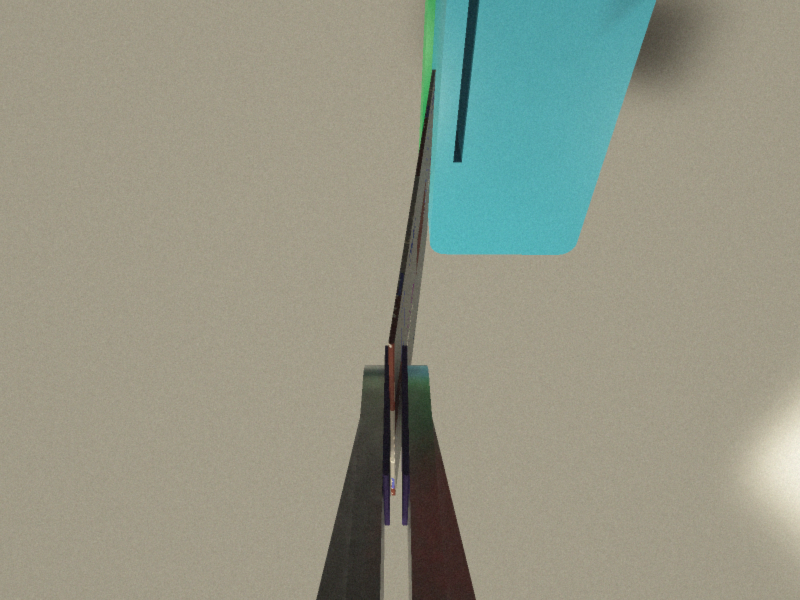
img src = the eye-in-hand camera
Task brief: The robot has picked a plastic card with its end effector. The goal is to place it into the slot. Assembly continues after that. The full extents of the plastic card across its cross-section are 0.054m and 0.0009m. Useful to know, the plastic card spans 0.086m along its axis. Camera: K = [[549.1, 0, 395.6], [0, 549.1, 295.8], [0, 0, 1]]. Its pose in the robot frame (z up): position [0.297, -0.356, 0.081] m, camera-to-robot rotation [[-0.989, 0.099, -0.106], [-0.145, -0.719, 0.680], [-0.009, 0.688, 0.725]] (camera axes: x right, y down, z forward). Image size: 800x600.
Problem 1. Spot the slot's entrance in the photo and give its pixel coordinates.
(465, 80)
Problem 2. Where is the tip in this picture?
(429, 162)
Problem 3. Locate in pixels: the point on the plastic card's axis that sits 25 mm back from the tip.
(421, 218)
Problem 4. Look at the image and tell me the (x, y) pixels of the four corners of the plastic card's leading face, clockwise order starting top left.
(432, 74), (435, 74), (427, 230), (424, 230)
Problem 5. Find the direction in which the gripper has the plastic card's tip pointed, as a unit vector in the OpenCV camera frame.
[0.12, -0.73, 0.67]
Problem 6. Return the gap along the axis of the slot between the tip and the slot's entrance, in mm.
23
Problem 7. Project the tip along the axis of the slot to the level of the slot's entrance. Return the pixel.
(426, 120)
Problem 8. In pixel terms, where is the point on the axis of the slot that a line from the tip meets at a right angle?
(473, 120)
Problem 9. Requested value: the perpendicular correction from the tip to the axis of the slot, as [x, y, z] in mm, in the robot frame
[-11.0, -1.6, -12.9]
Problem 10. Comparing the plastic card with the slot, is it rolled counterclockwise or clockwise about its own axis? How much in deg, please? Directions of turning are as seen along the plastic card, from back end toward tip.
1° counterclockwise
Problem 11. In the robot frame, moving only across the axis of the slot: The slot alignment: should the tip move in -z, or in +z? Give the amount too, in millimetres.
13 mm -z
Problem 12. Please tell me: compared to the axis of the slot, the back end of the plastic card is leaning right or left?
Left
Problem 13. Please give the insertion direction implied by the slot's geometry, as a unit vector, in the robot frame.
[-0.14, 0.99, 0.00]
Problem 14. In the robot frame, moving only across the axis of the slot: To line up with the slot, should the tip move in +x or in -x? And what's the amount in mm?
11 mm -x
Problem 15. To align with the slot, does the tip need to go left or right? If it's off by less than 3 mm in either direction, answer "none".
Right
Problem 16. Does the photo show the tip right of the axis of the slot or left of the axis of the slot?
Left
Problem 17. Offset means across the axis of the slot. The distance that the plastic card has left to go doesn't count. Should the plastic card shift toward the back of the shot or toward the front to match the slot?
Toward the front
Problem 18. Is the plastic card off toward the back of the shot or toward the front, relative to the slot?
Toward the back
